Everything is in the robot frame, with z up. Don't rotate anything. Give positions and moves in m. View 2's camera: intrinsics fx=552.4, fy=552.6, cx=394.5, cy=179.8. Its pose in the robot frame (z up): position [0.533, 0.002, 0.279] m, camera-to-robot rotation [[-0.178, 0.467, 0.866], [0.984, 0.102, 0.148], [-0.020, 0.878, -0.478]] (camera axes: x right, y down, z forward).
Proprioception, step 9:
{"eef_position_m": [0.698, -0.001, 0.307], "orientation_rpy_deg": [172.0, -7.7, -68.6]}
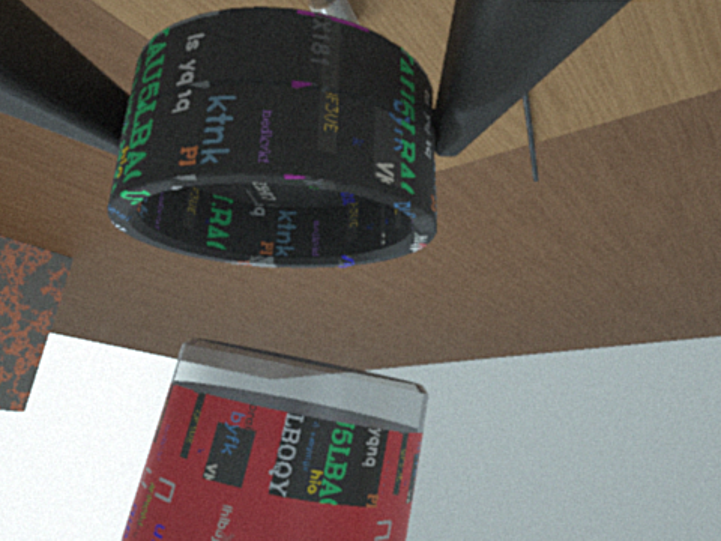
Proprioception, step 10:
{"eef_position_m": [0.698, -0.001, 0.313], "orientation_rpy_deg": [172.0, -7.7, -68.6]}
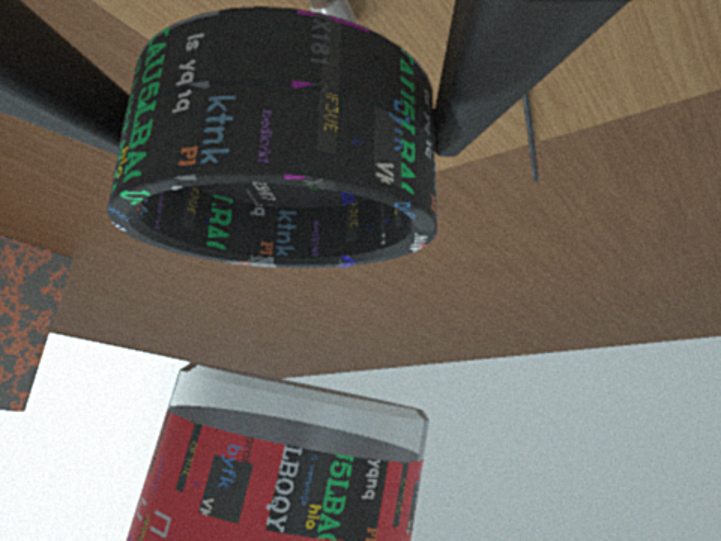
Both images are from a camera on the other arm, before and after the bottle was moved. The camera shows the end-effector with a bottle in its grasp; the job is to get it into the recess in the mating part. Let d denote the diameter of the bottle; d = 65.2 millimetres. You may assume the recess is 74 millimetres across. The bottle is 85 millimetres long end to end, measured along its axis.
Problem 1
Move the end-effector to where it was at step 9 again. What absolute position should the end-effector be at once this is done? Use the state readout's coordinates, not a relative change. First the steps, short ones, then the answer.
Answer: Now at [0.698, -0.001, 0.313]
Move by [0.000, 0.000, -0.006]
x: 0.698 + 0.000 = 0.698
y: -0.001 + 0.000 = -0.001
z: 0.313 - 0.006 = 0.307
So: [0.698, -0.001, 0.307]
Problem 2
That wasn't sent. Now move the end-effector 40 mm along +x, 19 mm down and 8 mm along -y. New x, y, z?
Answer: [0.738, -0.009, 0.294]
